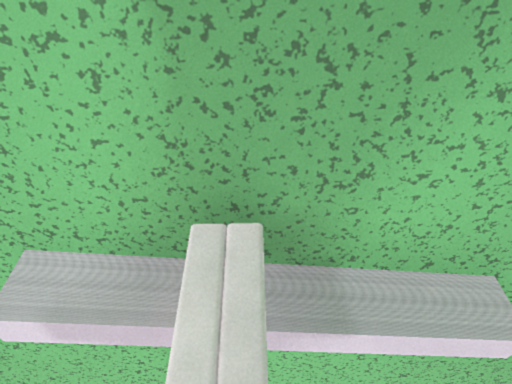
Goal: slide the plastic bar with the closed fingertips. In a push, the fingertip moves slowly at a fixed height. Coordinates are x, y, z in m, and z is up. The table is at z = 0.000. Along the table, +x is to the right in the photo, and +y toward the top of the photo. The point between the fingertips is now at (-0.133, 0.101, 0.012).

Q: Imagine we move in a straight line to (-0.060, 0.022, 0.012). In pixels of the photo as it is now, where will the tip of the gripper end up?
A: (378, 334)

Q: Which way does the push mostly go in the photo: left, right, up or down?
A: right

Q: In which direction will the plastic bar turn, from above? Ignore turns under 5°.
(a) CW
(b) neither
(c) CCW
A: a

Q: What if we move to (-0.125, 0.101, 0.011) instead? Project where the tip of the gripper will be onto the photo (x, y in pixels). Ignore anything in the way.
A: (251, 238)

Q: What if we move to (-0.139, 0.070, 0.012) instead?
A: (220, 287)
